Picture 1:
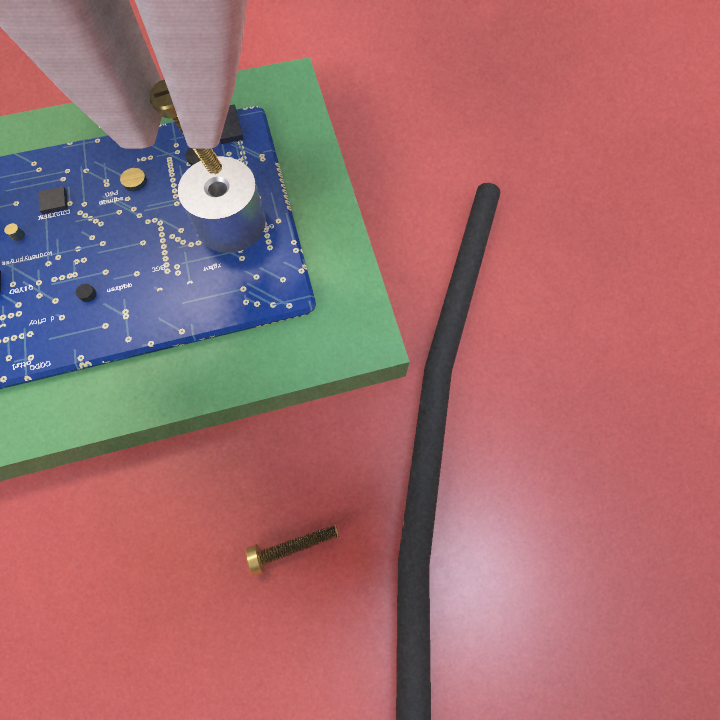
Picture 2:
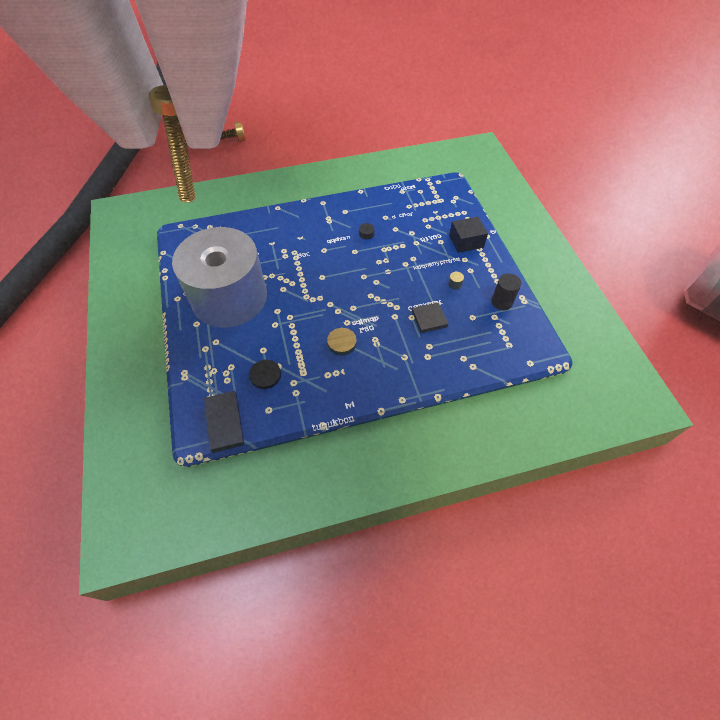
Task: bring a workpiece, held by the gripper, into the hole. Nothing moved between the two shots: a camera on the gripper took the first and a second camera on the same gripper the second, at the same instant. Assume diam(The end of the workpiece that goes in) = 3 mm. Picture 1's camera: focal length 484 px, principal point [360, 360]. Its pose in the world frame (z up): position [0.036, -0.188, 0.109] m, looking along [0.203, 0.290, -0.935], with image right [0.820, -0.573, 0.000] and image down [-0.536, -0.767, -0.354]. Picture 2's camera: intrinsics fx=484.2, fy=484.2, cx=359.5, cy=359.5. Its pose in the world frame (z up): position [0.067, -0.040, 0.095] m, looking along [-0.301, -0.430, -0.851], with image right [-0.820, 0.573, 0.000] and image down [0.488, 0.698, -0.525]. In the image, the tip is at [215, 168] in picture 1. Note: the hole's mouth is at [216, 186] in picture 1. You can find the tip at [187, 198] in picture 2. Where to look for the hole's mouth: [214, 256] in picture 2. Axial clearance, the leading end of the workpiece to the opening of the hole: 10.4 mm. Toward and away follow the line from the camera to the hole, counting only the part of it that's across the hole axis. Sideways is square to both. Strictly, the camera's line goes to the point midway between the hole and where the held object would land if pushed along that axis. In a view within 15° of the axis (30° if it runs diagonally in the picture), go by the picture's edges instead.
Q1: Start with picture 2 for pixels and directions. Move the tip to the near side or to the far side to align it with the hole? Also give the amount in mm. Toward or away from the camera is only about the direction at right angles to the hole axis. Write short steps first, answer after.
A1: Picture 2: tip at [187, 198], hole at [214, 256]
Picture 1: tip at [215, 168], hole at [216, 186]
Let g be the gap along the axis, d the offset away from picture 2's camera, and s the offset to the right in picture 2
s ≈ -1.0 mm
In picture 2 it looks 11.2 mm out along the axis: 0.72 g + 0.69 d = 11.2
In picture 1 it looks 3.2 mm out along the axis: 0.68 g - 0.73 d = 3.2
Solving: g = 10.4 mm, d = 5.3 mm
=> 5.3 mm to the near side

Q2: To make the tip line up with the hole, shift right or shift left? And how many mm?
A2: 1.0 mm right

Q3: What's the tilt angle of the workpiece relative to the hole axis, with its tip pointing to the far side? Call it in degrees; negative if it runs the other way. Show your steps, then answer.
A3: Tip at [187, 198]
10 mm back along its center line: [177, 146]
If it were straight, that would be at [169, 149]
The difference has a component of 2.0 px to the far side
At about 3.65 px/mm, that's 2.0 / 3.65 = 0.5 mm
Its tail end leans asin(0.5 / 10) = 3° that way, so its tip points to the near side
=> -3

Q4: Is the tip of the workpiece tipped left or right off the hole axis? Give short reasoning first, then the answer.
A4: Tip at [187, 198]
10 mm back along its center line: [177, 146]
If it were straight, that would be at [169, 149]
The difference has a component of 9.5 px right
At about 6.18 px/mm, that's 9.5 / 6.18 = 1.5 mm
Its tail end leans asin(1.5 / 10) = 9° that way, so its tip points left
=> left
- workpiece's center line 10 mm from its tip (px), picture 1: [191, 131]
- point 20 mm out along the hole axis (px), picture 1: [185, 108]
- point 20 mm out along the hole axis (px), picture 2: [183, 169]
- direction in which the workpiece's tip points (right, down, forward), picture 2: [-0.12, 0.61, 0.78]
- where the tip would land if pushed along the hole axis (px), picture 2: [203, 240]
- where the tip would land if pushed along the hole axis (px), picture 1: [229, 204]

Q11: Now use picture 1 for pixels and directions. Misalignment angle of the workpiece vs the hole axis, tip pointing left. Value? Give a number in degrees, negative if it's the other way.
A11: -9

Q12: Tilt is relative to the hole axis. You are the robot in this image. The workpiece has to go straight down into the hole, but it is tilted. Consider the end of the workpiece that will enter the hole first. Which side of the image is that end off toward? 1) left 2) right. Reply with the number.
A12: 2

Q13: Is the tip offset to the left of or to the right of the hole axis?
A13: right

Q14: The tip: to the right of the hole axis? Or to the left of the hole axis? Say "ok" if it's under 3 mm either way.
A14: ok
